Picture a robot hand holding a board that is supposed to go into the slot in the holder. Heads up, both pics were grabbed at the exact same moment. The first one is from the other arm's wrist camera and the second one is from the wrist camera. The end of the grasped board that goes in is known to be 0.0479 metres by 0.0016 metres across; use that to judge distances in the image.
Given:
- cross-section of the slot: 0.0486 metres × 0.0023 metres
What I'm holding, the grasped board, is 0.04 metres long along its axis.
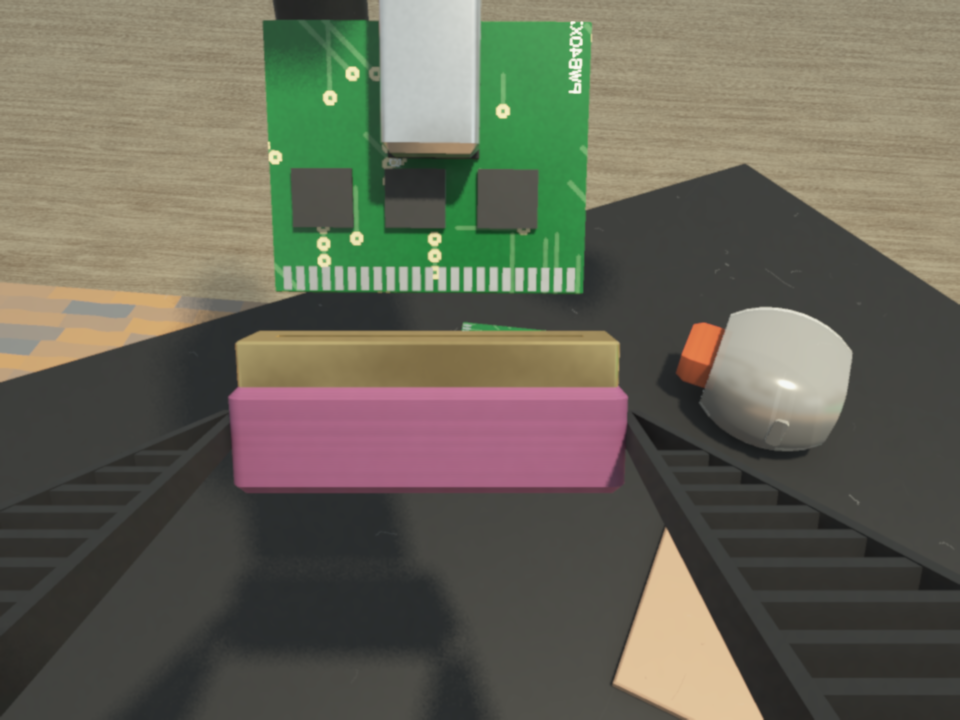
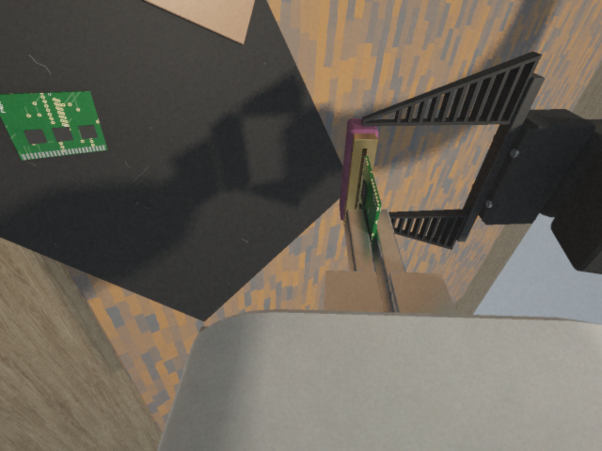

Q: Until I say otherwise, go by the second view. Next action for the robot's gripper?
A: It's lined up and straight, so slide it straight in.

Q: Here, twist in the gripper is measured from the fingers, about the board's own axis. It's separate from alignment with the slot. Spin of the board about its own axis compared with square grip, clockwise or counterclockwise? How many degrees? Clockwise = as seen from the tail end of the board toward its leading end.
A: 0.0°
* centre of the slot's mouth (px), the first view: (430, 336)
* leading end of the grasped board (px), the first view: (429, 292)
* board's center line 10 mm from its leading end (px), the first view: (429, 227)
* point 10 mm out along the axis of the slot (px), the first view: (429, 272)
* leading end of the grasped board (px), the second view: (360, 196)
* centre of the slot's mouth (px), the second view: (359, 188)
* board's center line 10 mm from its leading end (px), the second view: (362, 207)
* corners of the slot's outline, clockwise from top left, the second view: (362, 148), (367, 148), (356, 222), (352, 222)
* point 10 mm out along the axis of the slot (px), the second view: (361, 199)
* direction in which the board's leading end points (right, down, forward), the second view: [0.03, -0.65, 0.76]
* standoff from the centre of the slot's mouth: 6.9 mm
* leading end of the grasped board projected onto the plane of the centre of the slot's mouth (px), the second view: (358, 188)
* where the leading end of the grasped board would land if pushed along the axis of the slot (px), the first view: (430, 335)
